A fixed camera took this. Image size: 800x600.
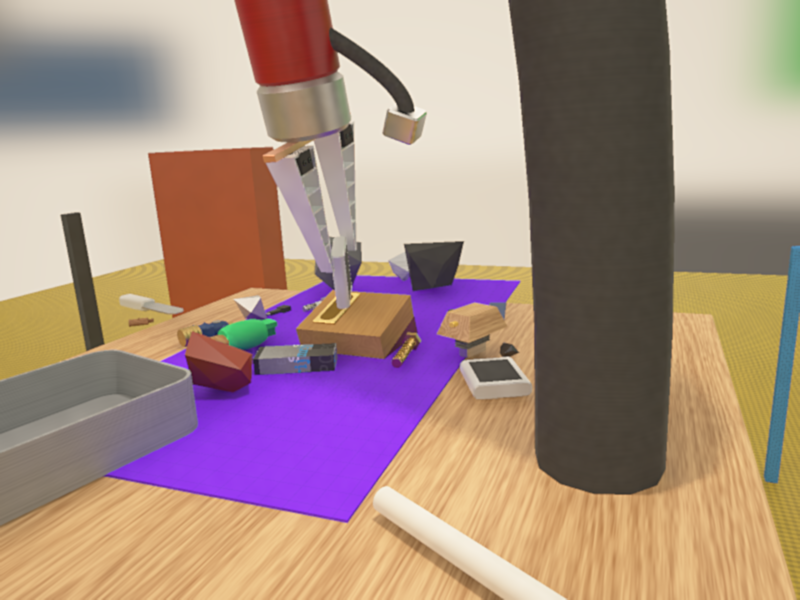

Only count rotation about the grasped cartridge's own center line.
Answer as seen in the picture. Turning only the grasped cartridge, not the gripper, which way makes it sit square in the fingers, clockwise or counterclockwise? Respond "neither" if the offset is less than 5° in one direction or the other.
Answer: clockwise
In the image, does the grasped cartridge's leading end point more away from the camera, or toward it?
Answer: away
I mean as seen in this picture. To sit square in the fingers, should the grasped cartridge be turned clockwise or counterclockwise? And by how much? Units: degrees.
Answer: 23.4° clockwise
